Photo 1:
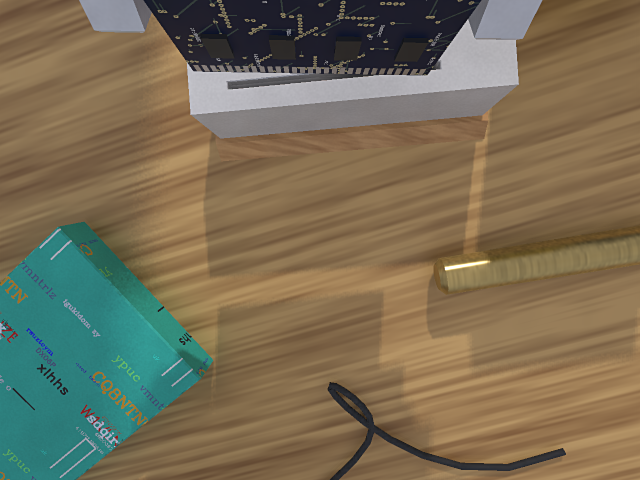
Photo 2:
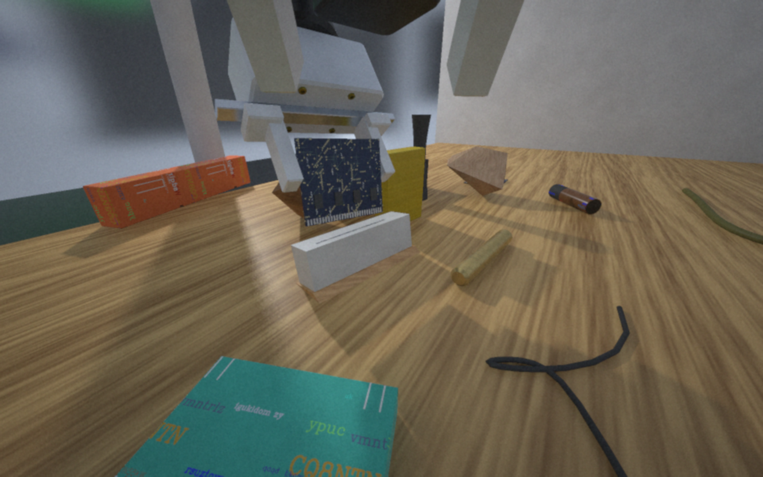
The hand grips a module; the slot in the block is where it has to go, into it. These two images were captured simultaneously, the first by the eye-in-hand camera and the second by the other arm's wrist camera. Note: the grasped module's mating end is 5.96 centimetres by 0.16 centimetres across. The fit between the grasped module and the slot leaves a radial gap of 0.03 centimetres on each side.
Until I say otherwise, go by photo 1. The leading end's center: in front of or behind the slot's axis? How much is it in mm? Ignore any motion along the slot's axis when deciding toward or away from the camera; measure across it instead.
In front, 2.3 mm
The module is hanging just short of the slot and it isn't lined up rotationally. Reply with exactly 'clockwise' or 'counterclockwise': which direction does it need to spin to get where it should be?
counterclockwise
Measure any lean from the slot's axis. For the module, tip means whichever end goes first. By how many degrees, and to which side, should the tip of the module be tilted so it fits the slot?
5° to the right
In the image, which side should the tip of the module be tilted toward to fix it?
Right
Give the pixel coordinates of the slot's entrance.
(332, 75)
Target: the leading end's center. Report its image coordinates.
(311, 70)
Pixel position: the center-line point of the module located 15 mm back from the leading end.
(311, 40)
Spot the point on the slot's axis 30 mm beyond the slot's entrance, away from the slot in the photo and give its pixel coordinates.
(328, 14)
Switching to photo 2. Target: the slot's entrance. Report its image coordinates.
(353, 230)
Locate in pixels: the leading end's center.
(347, 218)
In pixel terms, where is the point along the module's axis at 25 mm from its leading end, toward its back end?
(344, 181)
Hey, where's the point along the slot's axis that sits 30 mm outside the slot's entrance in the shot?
(347, 187)
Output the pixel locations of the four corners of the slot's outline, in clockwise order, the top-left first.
(316, 242), (383, 219), (385, 219), (317, 243)
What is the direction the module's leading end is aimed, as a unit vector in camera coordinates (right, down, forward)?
[0.05, 0.96, 0.27]
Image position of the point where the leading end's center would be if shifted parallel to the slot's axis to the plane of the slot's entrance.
(349, 233)
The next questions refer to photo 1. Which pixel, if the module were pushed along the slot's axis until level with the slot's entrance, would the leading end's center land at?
(314, 86)
